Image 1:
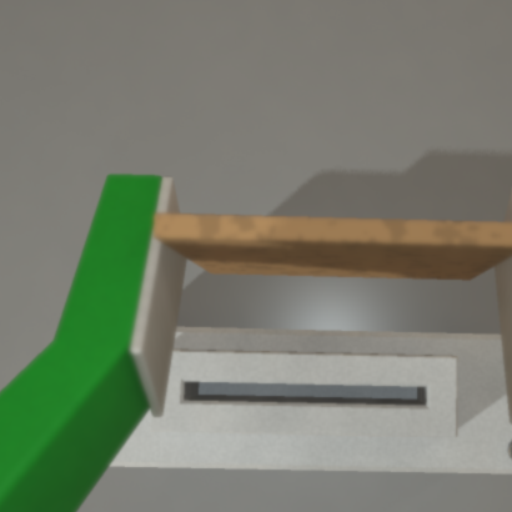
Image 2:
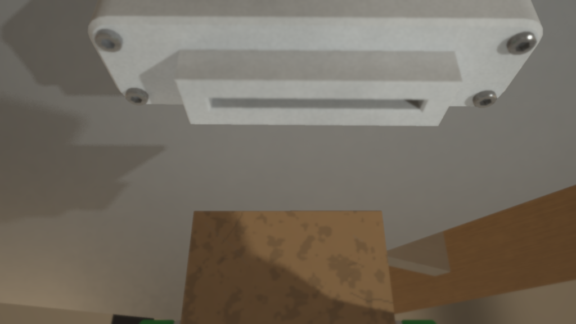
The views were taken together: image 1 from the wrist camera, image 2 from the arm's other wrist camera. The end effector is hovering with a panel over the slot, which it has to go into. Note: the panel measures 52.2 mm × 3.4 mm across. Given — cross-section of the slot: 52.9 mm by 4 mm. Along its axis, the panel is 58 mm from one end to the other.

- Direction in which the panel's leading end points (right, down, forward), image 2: [0.00, -0.87, 0.49]
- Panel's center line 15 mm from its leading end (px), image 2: (287, 265)
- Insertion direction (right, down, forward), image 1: [-0.04, 0.14, 0.99]
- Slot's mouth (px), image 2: (315, 105)
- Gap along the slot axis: 17.7 mm
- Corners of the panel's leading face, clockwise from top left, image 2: (193, 210), (381, 210), (379, 215), (196, 215)
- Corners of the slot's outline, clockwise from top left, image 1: (184, 381), (427, 386), (427, 405), (183, 400)
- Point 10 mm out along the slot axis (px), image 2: (316, 139)
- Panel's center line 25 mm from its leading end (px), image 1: (341, 255)
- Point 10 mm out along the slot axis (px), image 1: (304, 396)

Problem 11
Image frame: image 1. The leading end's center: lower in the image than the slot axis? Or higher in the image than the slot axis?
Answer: Higher

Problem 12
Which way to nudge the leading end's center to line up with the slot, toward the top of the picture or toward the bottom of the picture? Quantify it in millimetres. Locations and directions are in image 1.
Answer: 25.8 mm down
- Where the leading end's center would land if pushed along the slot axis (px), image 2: (288, 158)
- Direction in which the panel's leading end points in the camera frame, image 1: [-0.03, 0.16, 0.99]
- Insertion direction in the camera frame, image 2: [0.01, -0.87, 0.50]
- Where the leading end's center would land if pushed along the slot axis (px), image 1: (340, 274)

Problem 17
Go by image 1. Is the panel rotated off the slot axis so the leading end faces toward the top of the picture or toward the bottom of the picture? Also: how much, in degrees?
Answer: 1° down

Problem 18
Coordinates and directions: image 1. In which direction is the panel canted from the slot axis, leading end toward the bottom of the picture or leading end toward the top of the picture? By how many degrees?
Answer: 1° down
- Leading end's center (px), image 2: (287, 212)
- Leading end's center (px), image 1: (341, 268)
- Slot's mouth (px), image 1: (305, 393)
